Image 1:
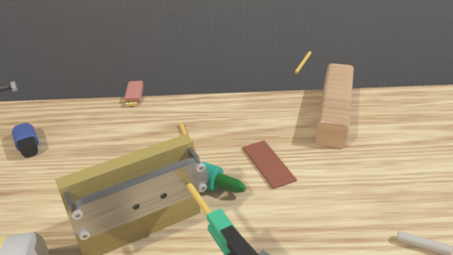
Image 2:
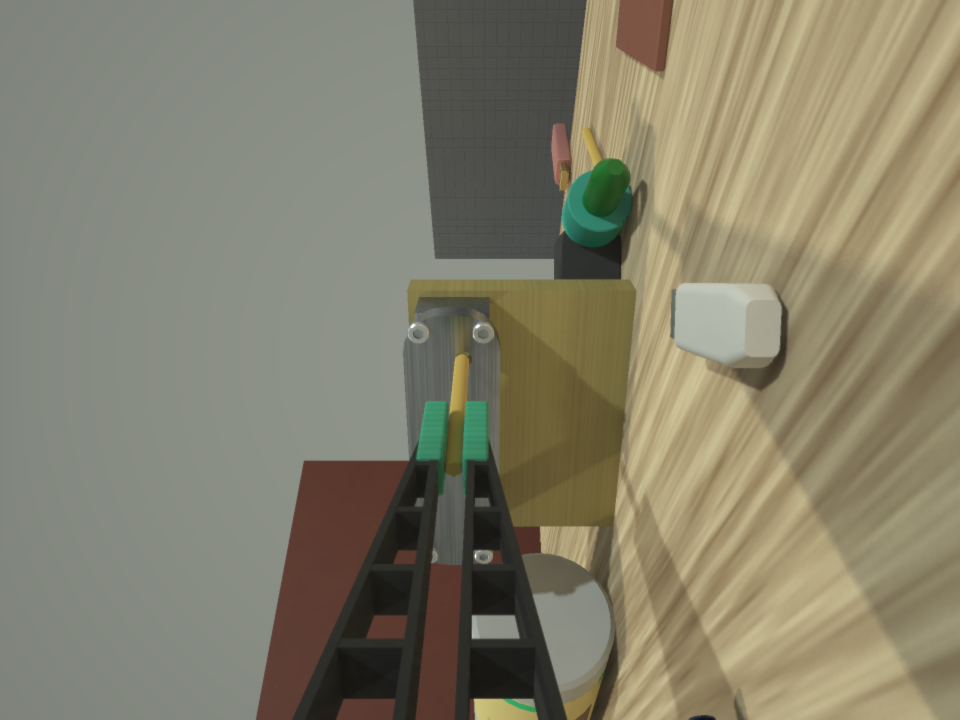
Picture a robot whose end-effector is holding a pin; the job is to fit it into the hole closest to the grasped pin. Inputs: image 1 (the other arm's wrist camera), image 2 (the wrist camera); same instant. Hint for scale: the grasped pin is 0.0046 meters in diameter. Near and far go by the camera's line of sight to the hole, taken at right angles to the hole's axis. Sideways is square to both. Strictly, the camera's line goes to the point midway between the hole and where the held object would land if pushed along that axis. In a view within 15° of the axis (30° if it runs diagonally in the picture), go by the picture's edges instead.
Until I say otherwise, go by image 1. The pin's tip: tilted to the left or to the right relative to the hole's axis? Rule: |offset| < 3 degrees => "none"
none
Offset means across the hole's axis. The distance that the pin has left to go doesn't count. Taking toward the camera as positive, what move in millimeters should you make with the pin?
-0.7 mm
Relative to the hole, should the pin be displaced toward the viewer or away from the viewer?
Away from the viewer
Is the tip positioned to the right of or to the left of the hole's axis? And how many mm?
0.2 mm left
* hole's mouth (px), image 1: (189, 185)
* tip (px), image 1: (189, 185)
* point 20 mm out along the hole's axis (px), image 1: (201, 202)
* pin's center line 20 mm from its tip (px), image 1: (201, 202)
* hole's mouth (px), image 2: (463, 359)
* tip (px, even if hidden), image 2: (462, 360)
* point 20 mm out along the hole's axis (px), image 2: (461, 387)
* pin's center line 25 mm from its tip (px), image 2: (459, 396)
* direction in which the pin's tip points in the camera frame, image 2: [0.00, -0.42, 0.91]
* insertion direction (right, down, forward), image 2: [0.00, -0.42, 0.91]
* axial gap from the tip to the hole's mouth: 0.2 mm
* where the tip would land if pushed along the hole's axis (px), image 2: (462, 360)
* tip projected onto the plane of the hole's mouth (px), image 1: (189, 185)
